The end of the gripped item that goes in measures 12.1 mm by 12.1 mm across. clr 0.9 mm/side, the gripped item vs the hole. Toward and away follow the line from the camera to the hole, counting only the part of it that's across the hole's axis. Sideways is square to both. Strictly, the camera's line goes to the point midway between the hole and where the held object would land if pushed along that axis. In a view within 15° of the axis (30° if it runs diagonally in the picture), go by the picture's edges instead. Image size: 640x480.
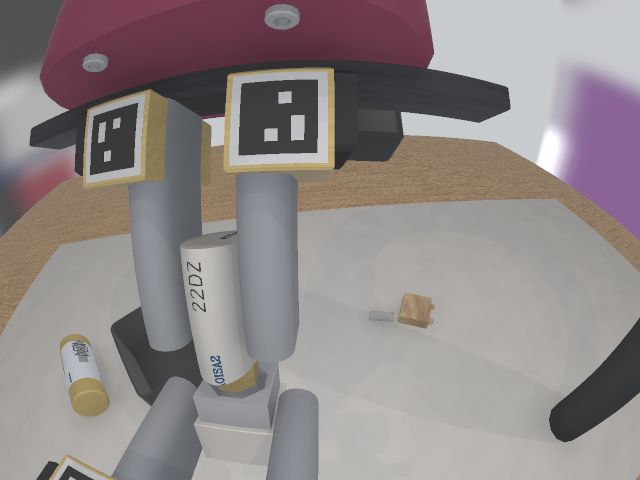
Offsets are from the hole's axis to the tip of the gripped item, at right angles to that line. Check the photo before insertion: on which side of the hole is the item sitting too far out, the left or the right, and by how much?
The left, 0.6 mm
